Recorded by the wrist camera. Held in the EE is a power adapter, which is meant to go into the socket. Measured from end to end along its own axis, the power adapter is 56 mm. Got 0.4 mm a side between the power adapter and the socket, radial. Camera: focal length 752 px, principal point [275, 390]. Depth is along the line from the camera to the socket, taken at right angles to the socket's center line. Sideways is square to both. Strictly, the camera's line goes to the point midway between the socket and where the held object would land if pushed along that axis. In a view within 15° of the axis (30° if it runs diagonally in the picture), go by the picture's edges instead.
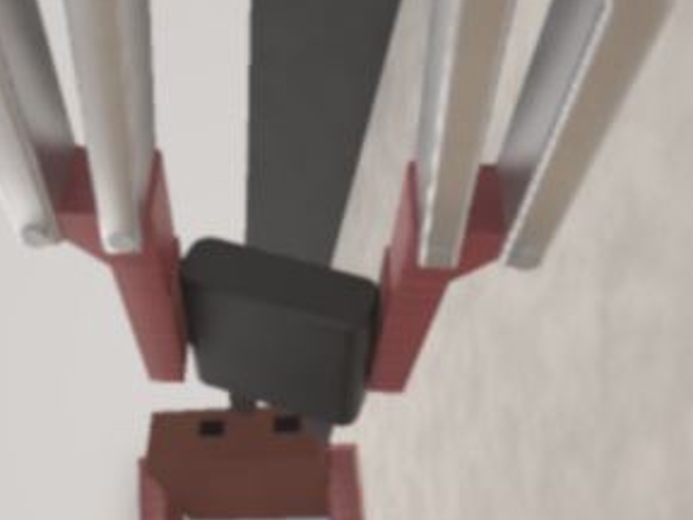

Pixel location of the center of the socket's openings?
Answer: [249, 425]

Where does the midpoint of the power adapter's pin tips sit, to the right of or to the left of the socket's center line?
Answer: right

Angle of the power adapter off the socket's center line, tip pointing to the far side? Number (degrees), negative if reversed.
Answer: 0

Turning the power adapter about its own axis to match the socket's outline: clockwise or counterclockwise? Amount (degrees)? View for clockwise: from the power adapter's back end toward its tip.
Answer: counterclockwise, 18 degrees

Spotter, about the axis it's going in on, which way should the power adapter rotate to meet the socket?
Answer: Counterclockwise

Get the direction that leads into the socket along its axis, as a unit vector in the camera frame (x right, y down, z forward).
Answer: [0.20, 0.48, 0.85]

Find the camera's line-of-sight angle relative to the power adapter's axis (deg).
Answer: 31 degrees

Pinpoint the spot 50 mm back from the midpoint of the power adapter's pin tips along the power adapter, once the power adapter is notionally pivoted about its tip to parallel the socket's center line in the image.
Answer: [236, 315]

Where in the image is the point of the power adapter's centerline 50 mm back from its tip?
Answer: [277, 298]

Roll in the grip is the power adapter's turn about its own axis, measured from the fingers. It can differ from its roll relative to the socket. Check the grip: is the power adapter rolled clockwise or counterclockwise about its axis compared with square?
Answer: clockwise

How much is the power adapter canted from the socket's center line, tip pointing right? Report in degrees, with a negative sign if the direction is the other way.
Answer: -11

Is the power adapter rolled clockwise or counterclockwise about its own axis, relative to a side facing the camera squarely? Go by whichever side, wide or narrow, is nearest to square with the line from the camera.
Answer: clockwise

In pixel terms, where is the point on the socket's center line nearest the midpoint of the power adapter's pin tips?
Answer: [241, 411]

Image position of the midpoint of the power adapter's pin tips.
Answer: [281, 420]

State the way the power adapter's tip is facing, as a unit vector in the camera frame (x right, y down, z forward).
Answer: [0.03, 0.56, 0.83]

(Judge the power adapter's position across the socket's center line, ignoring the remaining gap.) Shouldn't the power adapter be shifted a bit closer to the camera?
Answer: No
